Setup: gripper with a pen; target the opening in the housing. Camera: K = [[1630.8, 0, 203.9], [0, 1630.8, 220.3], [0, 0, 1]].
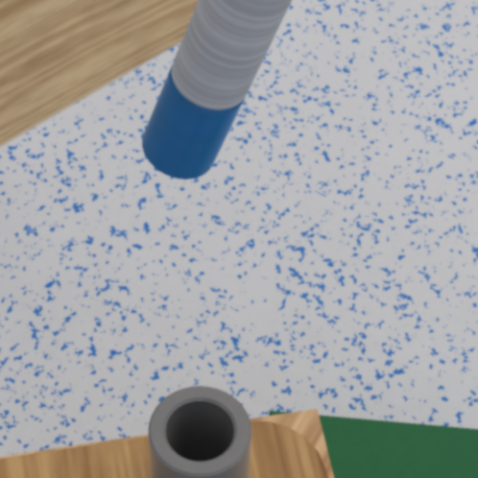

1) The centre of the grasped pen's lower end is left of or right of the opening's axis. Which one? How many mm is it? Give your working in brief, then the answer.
Leading end at [176, 152], opening at [199, 429]
Gap along the axis ≈ 68.1 mm
Pushed straight in, it lands at [181, 428]
Its miss has a component of 18.9 px left
Scale that way ≈ 6.43 px/mm
Offset = 18.9 / 6.43 = 2.9 mm
So: 2.9 mm left
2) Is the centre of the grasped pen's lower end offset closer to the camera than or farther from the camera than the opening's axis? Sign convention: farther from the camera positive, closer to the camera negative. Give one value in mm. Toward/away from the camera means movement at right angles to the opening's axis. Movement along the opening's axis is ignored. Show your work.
Leading end at [176, 152], opening at [199, 429]
Gap along the axis ≈ 68.1 mm
Pushed straight in, it lands at [181, 428]
Its miss has a component of 1.4 px farther from the camera
Scale that way ≈ 5.65 px/mm
Offset = 1.4 / 5.65 = 0.2 mm
So: 0.2
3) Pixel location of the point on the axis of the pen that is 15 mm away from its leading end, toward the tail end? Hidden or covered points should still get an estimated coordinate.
[210, 76]
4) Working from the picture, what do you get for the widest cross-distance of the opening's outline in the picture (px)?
68
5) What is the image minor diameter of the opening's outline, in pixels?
60
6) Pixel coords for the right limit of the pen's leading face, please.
[205, 157]
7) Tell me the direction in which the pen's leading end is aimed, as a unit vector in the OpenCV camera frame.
[-0.27, 0.55, 0.79]
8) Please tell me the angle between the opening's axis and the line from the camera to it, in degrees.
29
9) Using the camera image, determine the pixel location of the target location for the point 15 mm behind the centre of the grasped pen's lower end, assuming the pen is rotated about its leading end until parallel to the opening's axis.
[175, 70]
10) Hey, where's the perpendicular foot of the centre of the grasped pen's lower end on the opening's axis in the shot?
[200, 154]
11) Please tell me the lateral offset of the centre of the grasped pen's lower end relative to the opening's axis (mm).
2.9
